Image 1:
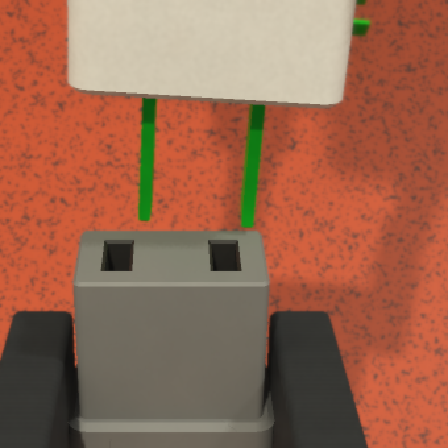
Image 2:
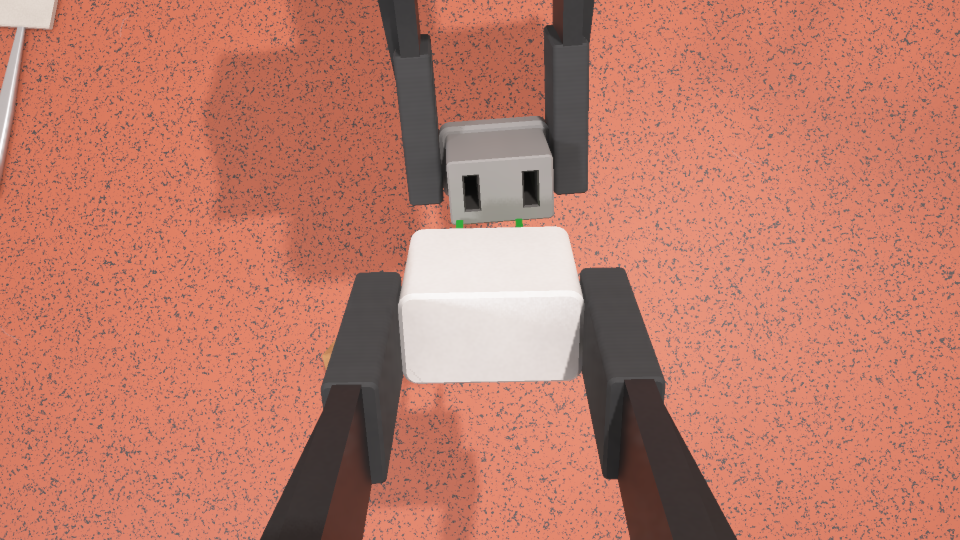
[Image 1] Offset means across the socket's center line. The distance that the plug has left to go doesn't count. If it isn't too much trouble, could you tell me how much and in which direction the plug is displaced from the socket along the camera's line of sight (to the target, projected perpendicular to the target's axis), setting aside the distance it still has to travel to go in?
9 mm away from the camera
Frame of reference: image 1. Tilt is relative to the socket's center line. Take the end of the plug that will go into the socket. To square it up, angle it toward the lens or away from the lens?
Toward the lens
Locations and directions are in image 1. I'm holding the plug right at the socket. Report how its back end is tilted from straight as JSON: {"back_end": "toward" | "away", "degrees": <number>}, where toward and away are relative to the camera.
{"back_end": "toward", "degrees": 2}
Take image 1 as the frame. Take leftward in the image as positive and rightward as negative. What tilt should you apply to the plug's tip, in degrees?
-3°
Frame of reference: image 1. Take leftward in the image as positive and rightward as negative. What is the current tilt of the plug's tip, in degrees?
3°
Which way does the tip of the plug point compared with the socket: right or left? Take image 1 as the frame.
Left
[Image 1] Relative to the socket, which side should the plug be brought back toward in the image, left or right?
Left
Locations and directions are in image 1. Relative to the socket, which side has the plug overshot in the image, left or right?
Right
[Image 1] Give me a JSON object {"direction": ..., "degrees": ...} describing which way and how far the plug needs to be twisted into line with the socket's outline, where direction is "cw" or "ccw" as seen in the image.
{"direction": "ccw", "degrees": 2}
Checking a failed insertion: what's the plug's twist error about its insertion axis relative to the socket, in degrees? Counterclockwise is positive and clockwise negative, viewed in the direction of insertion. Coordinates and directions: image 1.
-2°
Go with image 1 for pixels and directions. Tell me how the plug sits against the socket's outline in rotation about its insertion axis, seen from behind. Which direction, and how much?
Clockwise, 2 degrees
